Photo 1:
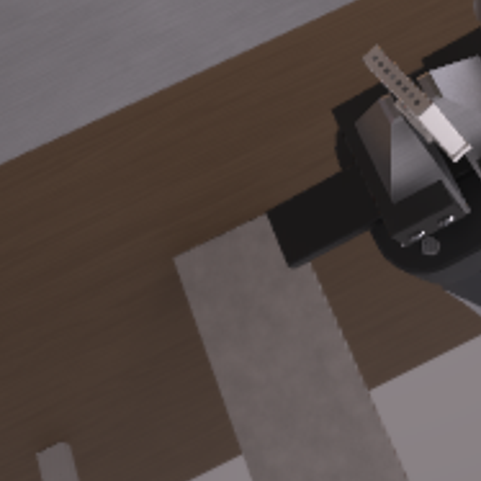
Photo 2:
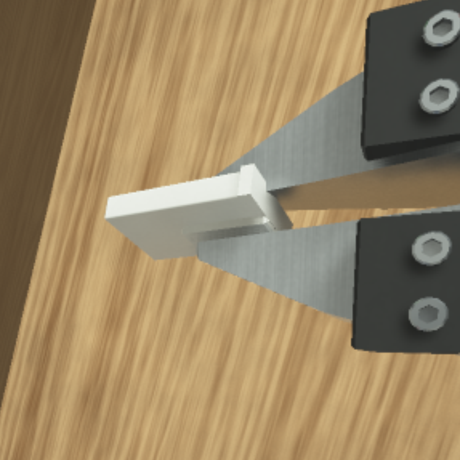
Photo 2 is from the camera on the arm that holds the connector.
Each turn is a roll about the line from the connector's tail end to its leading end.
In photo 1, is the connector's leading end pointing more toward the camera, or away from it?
Toward

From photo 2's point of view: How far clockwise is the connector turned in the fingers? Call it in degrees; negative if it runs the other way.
+15
